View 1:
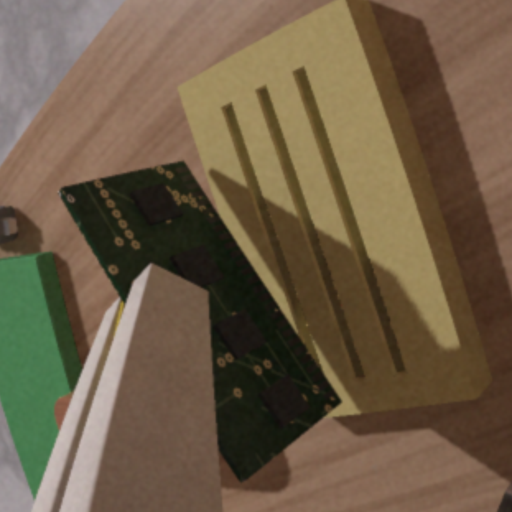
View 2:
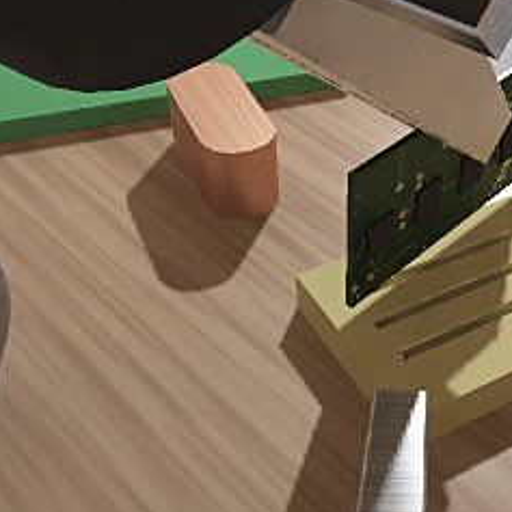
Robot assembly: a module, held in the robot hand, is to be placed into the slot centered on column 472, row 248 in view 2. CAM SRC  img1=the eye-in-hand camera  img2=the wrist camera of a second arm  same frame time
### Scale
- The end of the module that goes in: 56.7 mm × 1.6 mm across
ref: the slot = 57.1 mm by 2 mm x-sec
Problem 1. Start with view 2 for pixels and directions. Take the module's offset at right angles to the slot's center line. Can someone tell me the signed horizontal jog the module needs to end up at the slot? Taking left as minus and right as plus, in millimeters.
+7 mm
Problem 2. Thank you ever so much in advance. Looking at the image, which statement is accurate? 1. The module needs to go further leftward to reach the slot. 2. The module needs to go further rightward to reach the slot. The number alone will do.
2
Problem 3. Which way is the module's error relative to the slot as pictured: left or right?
Left
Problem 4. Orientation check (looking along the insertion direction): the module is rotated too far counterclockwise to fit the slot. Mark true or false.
True
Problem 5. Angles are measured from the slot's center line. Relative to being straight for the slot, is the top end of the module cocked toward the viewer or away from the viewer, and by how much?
Toward the viewer, 2.1°
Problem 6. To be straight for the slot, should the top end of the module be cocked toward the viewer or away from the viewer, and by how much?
Away from the viewer, 2.1°
